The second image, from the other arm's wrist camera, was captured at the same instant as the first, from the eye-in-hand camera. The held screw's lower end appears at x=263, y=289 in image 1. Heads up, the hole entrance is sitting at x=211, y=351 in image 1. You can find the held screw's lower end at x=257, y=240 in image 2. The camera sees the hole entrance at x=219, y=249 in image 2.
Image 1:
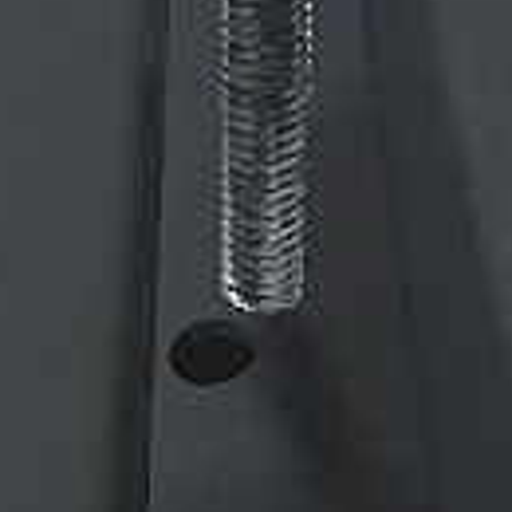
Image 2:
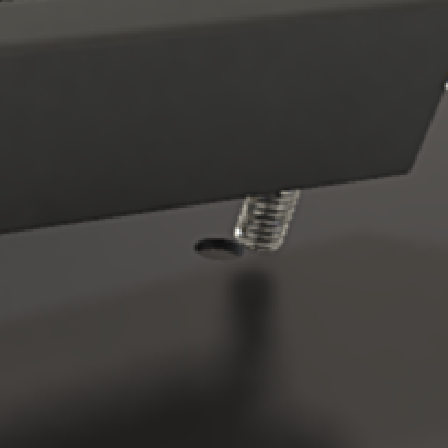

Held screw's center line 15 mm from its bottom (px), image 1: x=265, y=110
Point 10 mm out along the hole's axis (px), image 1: x=189, y=242
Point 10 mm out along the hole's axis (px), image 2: x=229, y=178
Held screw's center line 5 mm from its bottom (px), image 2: x=268, y=206
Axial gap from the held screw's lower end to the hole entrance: 2.8 mm
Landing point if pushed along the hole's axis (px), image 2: x=254, y=259
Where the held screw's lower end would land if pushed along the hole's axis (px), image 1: x=268, y=318
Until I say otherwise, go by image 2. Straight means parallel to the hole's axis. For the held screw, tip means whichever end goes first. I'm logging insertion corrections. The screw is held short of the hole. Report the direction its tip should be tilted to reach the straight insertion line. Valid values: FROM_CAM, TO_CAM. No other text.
TO_CAM
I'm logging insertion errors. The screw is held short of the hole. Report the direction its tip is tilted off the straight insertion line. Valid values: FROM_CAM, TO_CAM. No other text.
FROM_CAM
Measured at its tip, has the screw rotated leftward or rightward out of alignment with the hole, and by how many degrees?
Leftward, 8°
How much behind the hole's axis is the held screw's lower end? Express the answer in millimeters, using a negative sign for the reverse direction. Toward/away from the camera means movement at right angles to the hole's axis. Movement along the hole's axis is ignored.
-1.7
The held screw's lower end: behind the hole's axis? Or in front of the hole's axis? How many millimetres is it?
In front, 1.7 mm
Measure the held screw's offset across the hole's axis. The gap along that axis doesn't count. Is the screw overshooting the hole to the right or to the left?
right
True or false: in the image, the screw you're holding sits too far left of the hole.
False
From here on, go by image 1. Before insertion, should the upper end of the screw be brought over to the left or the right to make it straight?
left
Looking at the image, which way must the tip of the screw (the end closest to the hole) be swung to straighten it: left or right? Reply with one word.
right
